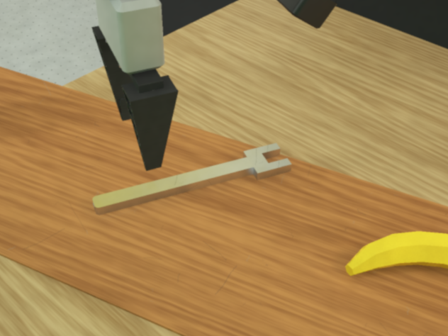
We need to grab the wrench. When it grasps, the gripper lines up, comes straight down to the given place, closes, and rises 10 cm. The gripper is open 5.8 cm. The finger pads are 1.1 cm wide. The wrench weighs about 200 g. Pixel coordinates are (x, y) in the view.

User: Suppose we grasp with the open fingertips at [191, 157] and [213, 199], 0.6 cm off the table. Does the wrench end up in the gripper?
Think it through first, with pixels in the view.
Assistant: Way in: clear.
The fingers overlap it by 0.3 cm from their tips.
Width at the pads: 1.4 cm
Once gripped, the pads press on it head-on.
Weight: about 200 g
Center of mass: [202, 178], 0.1 cm horizontally from the middle of where it's gripped
The pads can hold that.
Answer: Yes.
